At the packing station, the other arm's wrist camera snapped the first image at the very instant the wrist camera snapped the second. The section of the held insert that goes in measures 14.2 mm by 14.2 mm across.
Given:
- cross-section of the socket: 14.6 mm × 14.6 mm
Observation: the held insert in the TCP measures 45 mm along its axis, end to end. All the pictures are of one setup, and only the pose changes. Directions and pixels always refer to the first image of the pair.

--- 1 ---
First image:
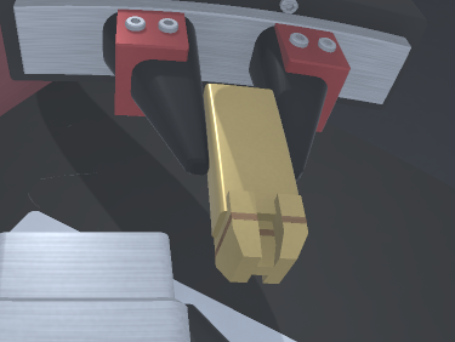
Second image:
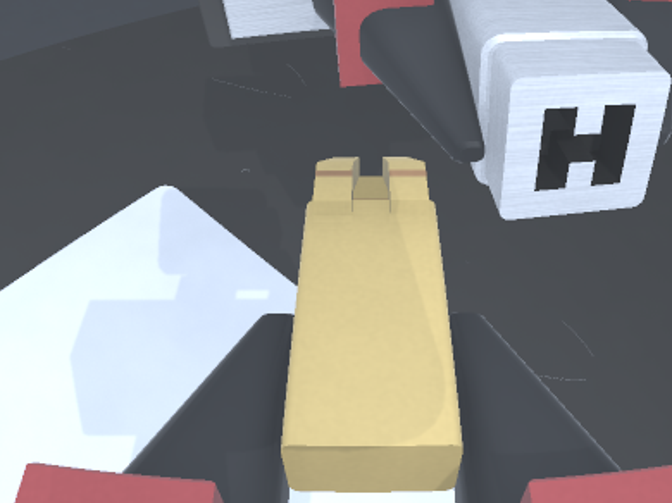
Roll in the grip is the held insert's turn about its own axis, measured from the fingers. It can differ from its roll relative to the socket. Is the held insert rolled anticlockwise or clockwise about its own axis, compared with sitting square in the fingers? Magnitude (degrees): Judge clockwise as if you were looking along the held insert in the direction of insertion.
0 degrees
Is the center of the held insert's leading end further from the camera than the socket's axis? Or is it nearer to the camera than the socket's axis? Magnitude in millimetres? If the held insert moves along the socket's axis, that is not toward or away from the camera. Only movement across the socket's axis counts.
further, 10.0 mm
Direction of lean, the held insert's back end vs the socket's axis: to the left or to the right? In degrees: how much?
right, 5 degrees
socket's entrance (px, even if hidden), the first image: (82, 271)
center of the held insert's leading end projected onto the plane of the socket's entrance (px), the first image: (263, 276)

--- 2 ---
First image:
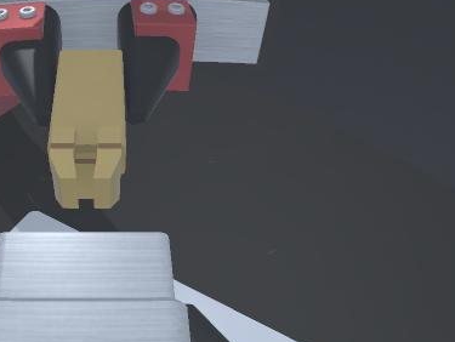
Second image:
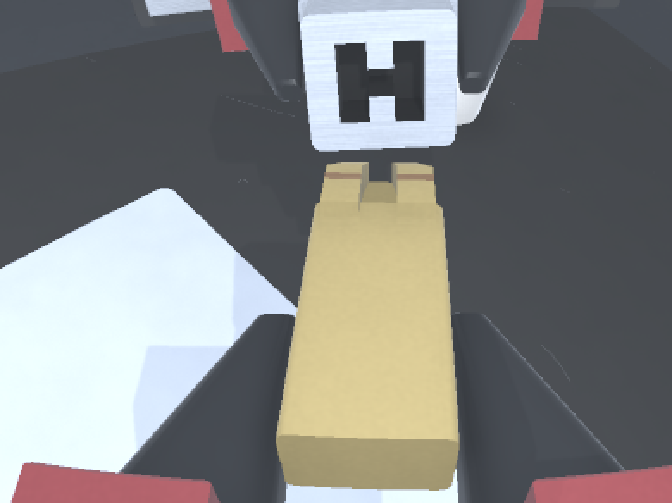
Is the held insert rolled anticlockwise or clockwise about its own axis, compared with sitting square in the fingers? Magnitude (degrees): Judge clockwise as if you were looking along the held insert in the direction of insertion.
0 degrees
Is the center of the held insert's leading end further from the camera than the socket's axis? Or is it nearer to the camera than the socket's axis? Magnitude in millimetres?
further, 7.7 mm
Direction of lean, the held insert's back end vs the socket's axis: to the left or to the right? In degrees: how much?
right, 2 degrees
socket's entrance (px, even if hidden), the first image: (82, 271)
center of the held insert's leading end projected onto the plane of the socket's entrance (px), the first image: (86, 290)

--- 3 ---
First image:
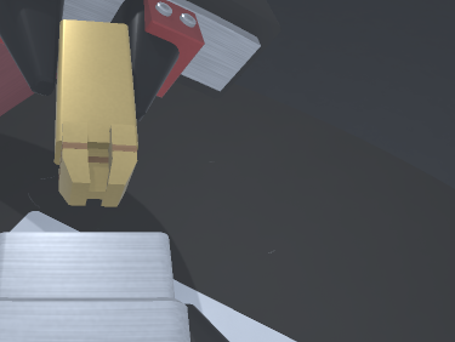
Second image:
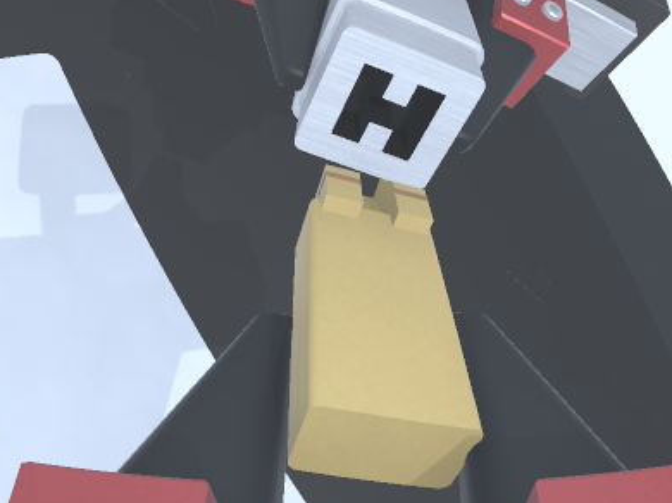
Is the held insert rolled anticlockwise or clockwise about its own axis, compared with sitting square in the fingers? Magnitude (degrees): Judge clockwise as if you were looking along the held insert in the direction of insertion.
clockwise, 18 degrees
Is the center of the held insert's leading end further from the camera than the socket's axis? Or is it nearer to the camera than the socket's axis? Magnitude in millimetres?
further, 5.3 mm
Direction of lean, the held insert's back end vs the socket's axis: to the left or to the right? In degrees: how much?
0 degrees
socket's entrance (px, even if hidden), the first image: (82, 271)
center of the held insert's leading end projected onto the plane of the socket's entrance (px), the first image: (97, 285)
